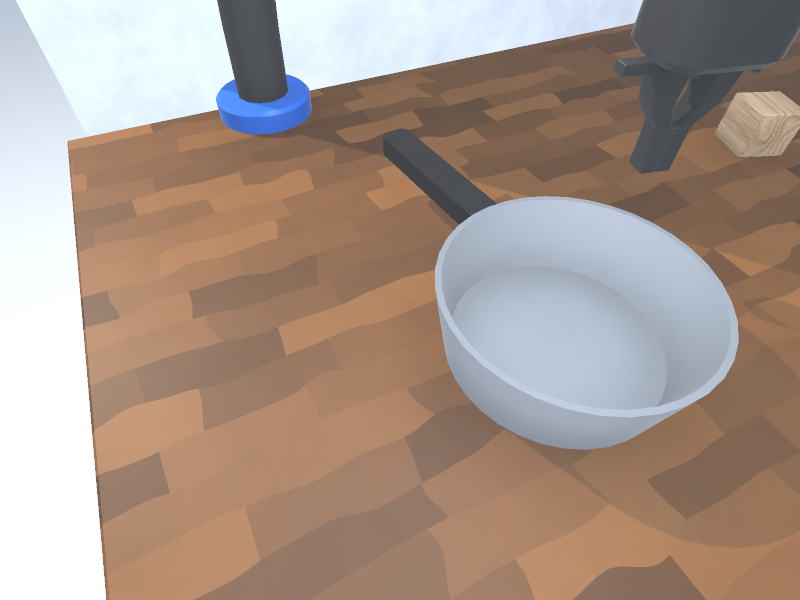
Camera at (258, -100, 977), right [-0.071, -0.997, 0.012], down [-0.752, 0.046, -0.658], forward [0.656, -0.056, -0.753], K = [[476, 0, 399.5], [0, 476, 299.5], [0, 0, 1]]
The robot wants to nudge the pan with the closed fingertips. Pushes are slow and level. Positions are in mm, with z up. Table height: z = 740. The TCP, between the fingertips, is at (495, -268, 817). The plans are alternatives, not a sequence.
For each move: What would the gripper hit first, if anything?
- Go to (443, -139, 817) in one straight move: Nothing
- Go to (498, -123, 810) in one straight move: Nothing
